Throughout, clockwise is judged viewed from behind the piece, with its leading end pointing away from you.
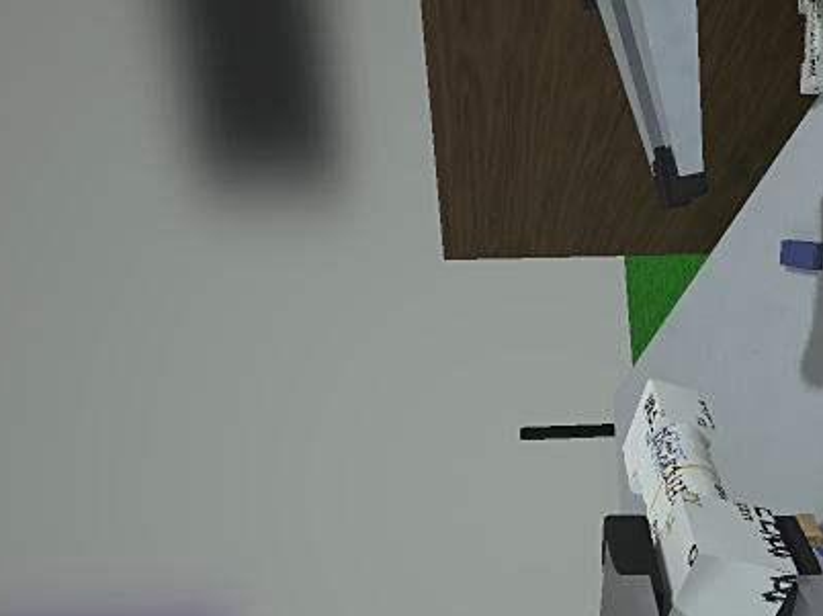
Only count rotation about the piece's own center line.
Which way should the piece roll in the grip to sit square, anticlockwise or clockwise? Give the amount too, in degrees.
14° anticlockwise
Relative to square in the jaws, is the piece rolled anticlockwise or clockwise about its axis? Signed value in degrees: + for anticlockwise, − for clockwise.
-14
